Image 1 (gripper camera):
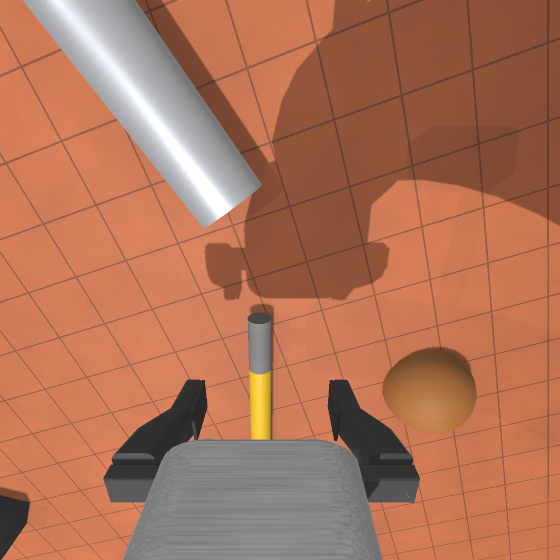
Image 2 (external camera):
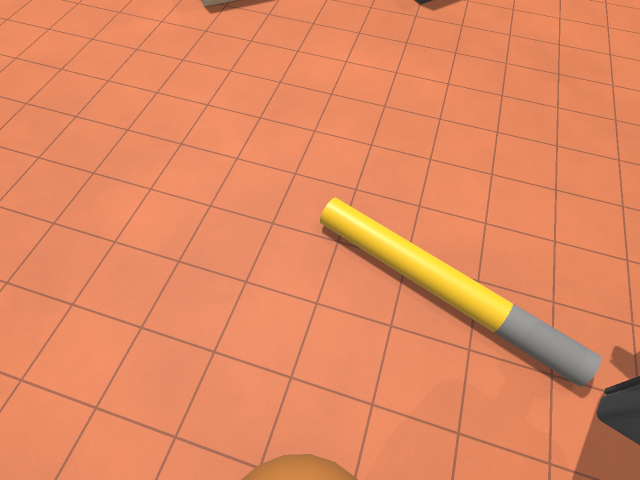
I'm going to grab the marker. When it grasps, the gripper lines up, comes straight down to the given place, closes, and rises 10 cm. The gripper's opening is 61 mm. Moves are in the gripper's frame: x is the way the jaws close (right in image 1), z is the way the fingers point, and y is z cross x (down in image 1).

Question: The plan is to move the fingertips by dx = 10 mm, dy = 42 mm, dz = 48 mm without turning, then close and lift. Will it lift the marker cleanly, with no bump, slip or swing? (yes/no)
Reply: no
